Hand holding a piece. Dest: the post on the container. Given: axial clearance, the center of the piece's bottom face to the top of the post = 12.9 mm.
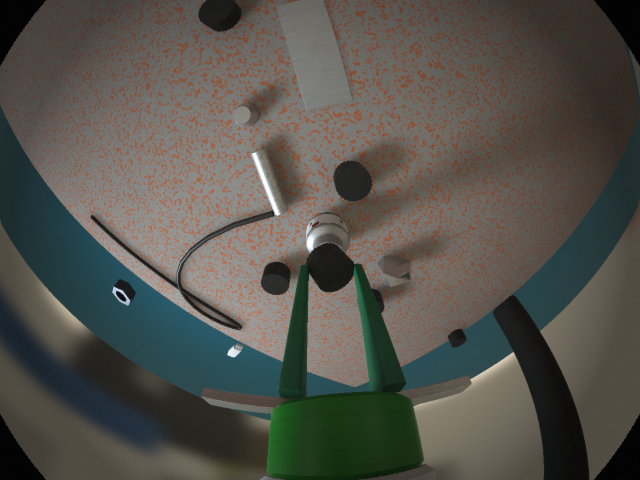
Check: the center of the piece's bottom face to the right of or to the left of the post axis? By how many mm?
4.3 mm left
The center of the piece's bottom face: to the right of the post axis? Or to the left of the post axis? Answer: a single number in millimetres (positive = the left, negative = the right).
4.3
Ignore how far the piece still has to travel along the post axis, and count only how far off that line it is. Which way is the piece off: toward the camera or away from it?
Toward the camera, 4.7 mm.
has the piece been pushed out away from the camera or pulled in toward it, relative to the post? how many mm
pulled in toward the camera, 4.7 mm
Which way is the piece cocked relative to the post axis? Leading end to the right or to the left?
left
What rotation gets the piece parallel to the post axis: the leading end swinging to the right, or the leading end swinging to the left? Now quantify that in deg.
25° right
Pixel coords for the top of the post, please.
(328, 255)
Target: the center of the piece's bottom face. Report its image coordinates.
(323, 260)
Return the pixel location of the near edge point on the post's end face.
(328, 242)
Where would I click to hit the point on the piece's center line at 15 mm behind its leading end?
(332, 270)
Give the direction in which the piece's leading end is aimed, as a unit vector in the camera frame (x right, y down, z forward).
[-0.43, -0.47, 0.77]
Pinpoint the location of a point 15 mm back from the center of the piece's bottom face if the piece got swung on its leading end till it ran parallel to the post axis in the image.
(324, 271)
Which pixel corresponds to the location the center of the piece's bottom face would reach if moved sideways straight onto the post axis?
(329, 264)
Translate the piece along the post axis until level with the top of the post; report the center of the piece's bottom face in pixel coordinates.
(323, 251)
